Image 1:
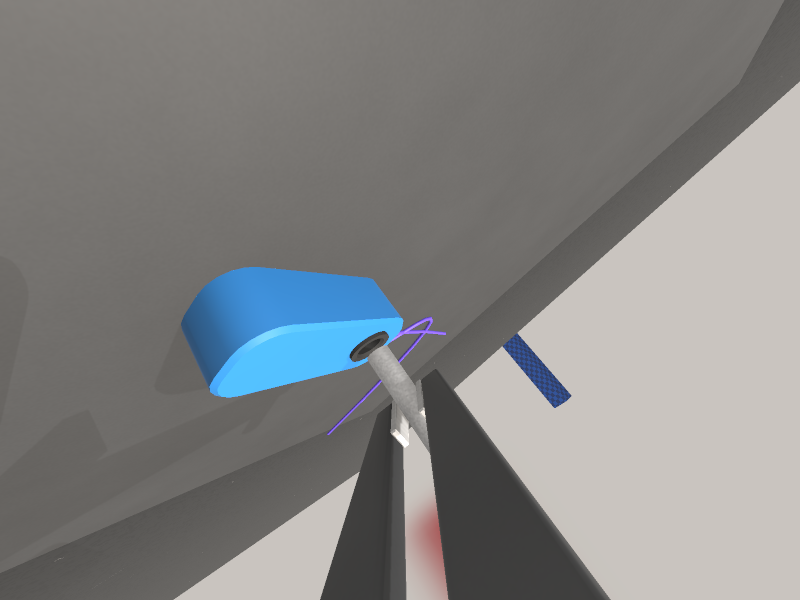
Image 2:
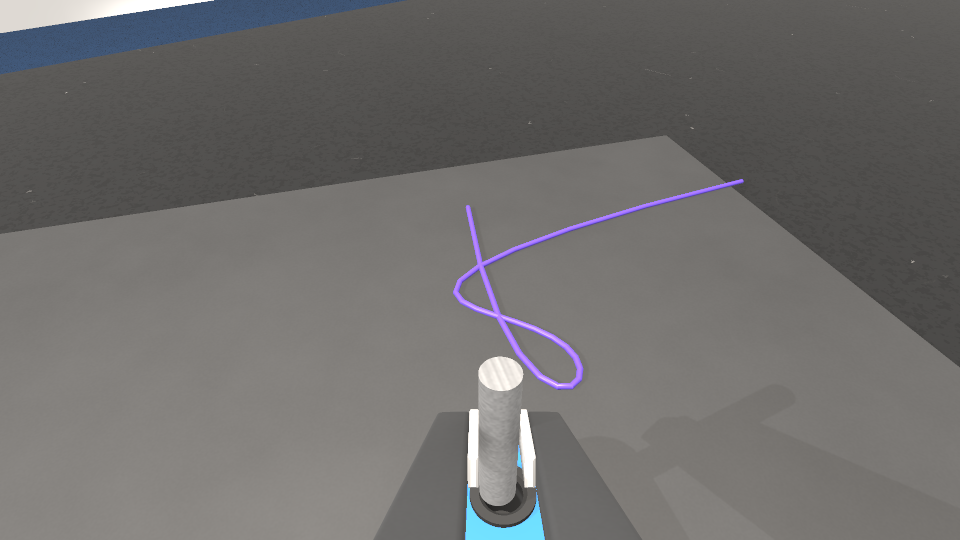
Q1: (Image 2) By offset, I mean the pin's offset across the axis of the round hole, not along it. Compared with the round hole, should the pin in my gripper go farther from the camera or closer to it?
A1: It should go farther from the camera.
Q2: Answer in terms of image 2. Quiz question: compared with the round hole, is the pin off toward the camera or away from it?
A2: Toward it
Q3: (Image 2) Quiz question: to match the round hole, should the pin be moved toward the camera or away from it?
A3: Away from it
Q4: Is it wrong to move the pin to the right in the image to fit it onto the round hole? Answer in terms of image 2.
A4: No
